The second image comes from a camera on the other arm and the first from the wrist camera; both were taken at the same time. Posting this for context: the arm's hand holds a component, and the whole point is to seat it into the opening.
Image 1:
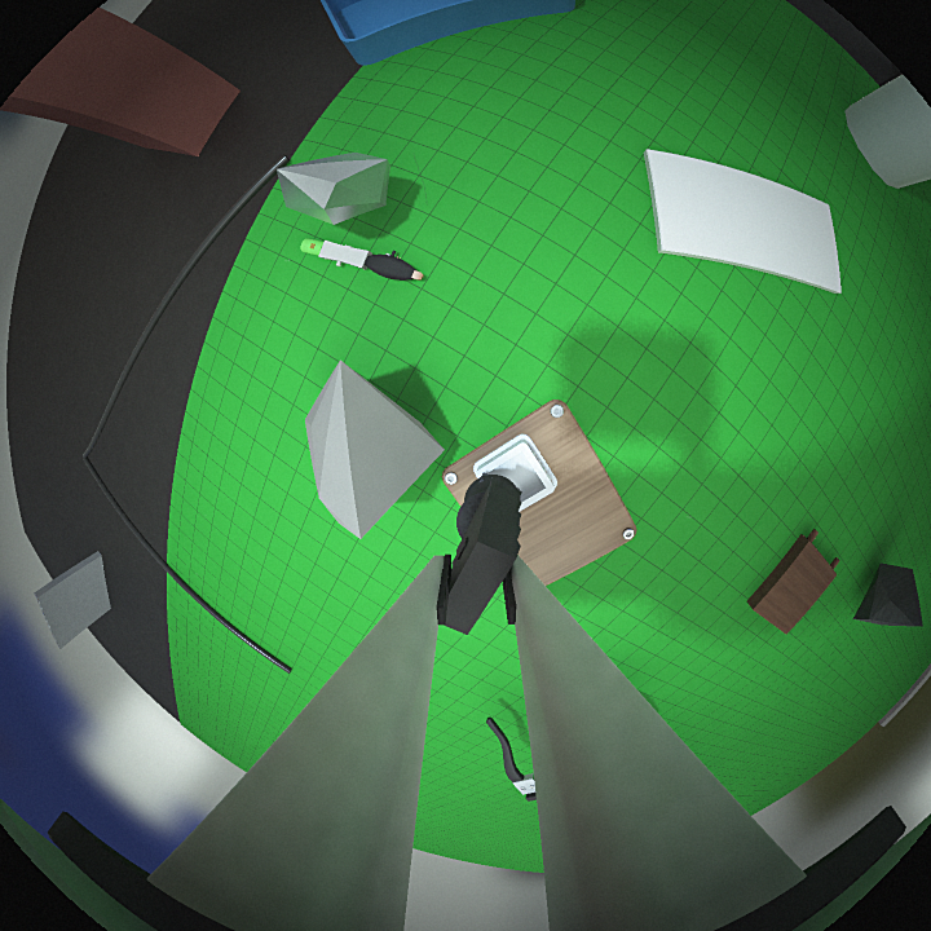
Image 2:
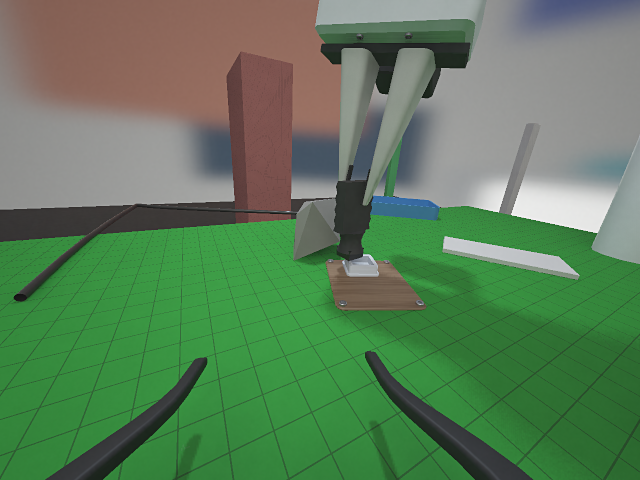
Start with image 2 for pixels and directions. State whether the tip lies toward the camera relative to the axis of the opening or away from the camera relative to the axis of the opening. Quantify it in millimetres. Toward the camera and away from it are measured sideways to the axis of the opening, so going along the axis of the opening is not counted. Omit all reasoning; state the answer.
toward, 3 mm

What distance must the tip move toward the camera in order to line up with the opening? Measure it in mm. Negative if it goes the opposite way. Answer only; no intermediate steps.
-3

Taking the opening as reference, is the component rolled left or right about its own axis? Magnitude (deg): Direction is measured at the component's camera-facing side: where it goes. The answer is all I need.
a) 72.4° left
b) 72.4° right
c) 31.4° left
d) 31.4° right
d

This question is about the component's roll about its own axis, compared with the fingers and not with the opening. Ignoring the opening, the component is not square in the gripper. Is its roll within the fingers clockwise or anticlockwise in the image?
Clockwise

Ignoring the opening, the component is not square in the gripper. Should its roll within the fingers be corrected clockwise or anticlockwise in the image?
Anticlockwise

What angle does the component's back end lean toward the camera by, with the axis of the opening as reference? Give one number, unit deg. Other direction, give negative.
0.3

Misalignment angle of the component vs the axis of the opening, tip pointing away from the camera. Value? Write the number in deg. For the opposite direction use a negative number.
0.3
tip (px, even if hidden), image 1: (493, 496)
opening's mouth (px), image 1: (515, 481)
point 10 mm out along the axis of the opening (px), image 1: (515, 489)
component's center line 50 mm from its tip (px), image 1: (481, 553)
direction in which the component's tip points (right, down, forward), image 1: [0.15, -0.30, 0.94]
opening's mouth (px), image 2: (360, 260)
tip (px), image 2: (349, 256)
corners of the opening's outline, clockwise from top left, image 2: (348, 255), (368, 255), (374, 264), (352, 264)
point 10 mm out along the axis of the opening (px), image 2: (361, 250)
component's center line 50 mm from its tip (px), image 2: (354, 205)
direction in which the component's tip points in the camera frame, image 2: [-0.04, 0.94, 0.34]
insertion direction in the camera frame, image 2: [-0.05, 0.94, 0.34]
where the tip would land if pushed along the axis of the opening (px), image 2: (349, 259)
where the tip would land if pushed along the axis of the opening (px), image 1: (493, 493)

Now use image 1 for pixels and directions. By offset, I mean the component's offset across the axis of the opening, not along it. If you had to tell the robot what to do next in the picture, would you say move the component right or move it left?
I'd say move it right.

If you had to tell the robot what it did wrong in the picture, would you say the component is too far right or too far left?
I'd say it's too far left.

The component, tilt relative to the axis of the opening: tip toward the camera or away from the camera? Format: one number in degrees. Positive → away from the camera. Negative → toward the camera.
-0.6

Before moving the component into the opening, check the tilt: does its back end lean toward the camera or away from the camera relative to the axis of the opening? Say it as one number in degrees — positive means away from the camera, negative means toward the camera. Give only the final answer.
0.6
